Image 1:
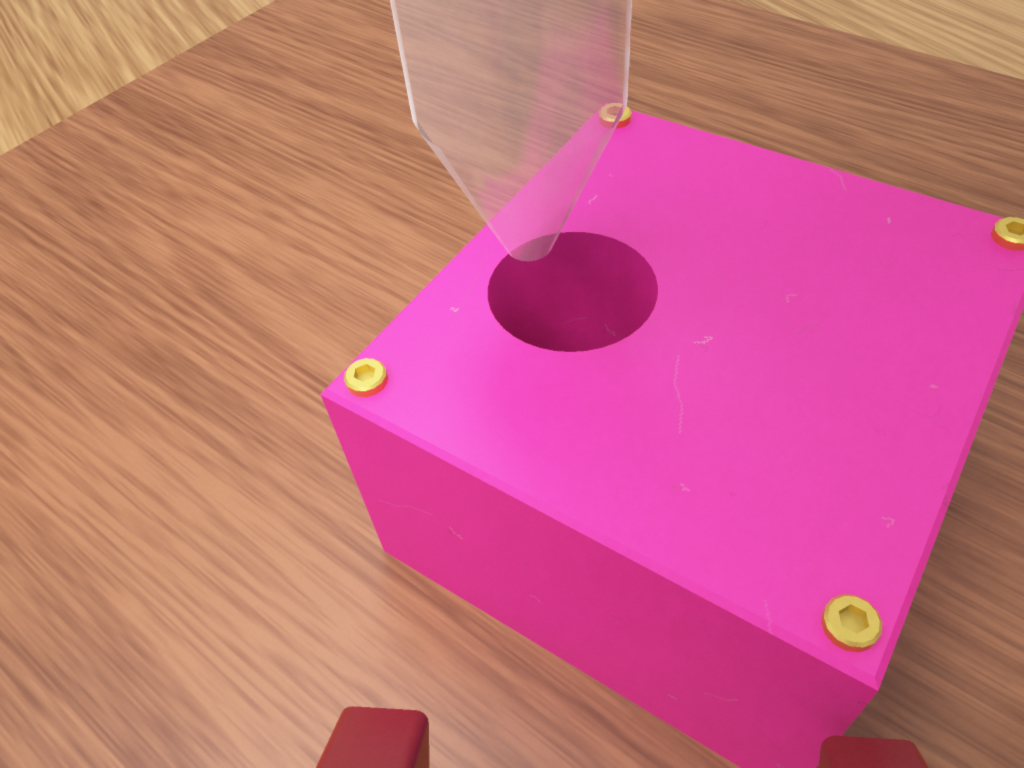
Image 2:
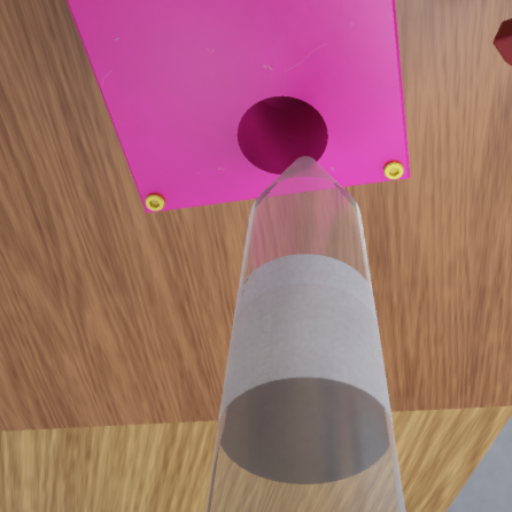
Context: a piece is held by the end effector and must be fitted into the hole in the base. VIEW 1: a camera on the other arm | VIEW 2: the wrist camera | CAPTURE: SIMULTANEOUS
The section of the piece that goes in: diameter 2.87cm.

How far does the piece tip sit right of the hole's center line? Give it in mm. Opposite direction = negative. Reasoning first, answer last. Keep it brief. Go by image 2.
Tip at [305, 166], hole at [282, 136]
Gap along the axis ≈ 13.4 mm
Pushed straight in, it lands at [305, 143]
Its miss has a component of 22.9 px right
Scale that way ≈ 3.1 px/mm
Offset = 22.9 / 3.1 = 7.4 mm
Answer: 7.4

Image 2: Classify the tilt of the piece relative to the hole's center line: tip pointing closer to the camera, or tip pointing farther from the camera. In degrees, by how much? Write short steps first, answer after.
If it were straight, the piece would be seen about 34° from end-on
It's seen about 34° from end-on
Its rear end leans 34 - 34 = 0°
Answer: 0°

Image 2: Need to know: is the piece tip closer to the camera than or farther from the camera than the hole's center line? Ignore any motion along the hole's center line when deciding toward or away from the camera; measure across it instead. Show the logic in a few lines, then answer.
Image 2: tip at [305, 166], hole at [282, 136]
Image 1: tip at [529, 245], hole at [571, 288]
Let g be the gap along the axis, d the offset away from image 2's camera, and s the offset to the right in image 2
s ≈ 7.4 mm
In image 2 it looks 8.3 mm out along the axis: 0.51 g + 0.86 d - 0.04 s = 8.3
In image 1 it looks 6.8 mm out along the axis: 0.72 g + 0.48 d - 0.51 s = 6.8
Solving: g = 13.3 mm, d = 2.1 mm
Answer: farther
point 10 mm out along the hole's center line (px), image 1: [571, 243]
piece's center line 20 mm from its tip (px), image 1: [521, 135]
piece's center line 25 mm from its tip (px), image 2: [305, 220]
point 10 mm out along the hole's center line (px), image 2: [281, 153]
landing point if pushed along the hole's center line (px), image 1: [533, 305]

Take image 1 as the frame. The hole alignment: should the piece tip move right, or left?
right

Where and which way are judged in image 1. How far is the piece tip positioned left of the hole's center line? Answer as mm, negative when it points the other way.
6.7
